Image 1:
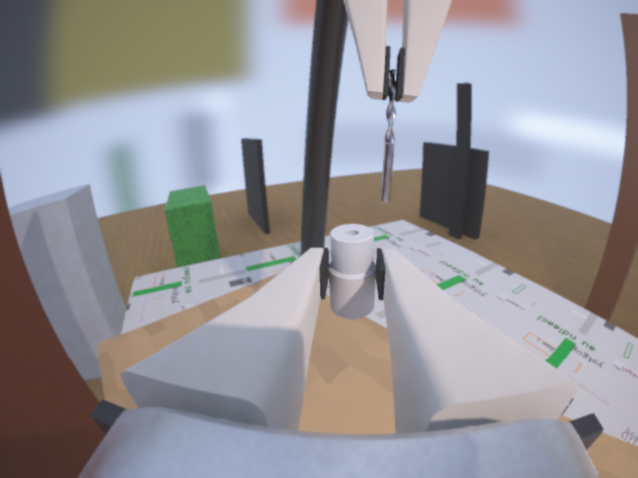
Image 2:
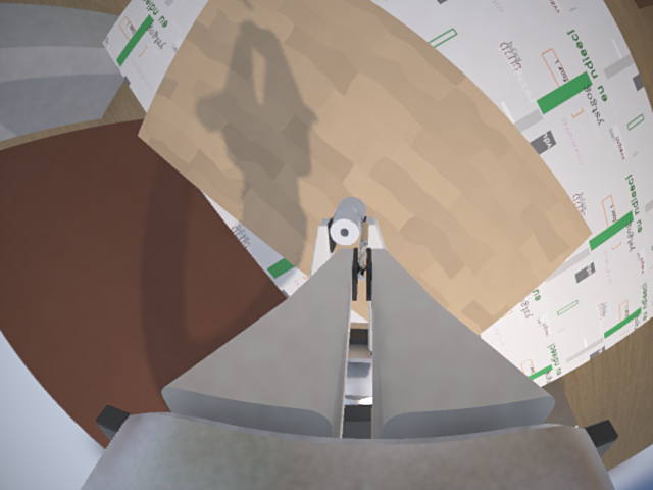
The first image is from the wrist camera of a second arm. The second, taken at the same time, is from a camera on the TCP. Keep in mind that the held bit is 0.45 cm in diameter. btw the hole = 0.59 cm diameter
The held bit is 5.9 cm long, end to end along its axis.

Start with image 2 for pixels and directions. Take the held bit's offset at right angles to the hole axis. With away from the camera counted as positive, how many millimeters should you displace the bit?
13.9 mm
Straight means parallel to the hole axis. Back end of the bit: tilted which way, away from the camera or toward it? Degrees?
Toward the camera, 3°
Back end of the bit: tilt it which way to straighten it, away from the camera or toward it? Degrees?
Away from the camera, 3°
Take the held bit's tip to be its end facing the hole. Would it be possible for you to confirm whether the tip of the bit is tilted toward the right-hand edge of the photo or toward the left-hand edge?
It is tilted toward the left-hand edge.
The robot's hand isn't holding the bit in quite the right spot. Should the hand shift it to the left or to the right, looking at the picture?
It should shift it to the left.
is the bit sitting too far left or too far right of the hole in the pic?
too far right
